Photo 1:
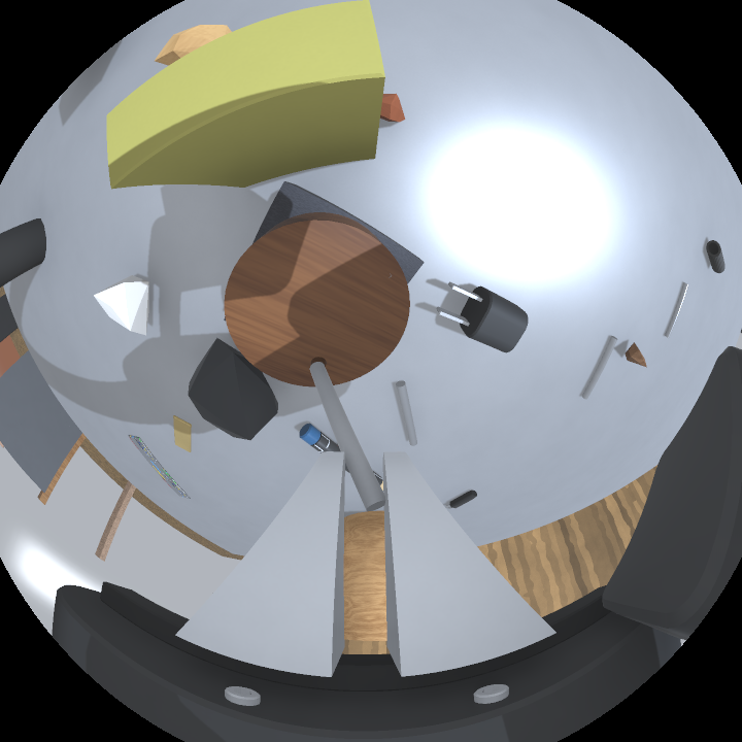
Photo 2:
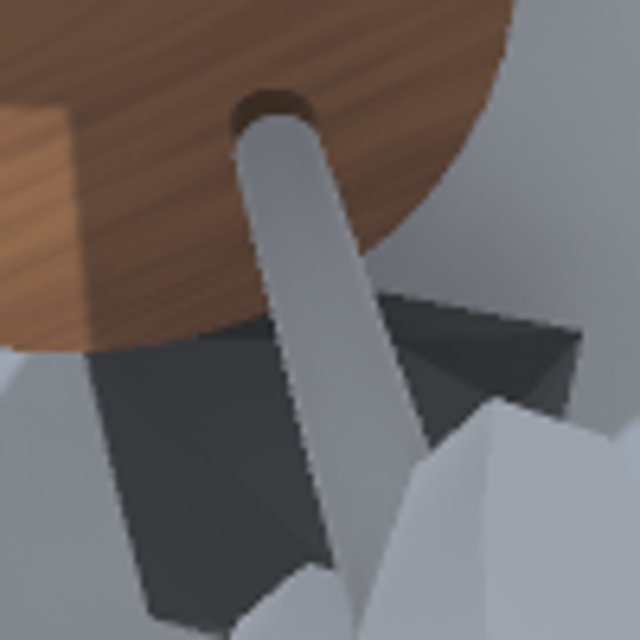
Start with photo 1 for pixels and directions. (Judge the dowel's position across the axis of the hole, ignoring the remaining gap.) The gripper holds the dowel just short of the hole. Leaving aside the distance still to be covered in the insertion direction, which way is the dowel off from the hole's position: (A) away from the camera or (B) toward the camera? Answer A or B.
A
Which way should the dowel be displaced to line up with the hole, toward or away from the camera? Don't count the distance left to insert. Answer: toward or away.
toward
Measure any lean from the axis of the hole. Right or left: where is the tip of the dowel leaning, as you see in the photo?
left
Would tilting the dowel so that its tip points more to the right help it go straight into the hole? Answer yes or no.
yes
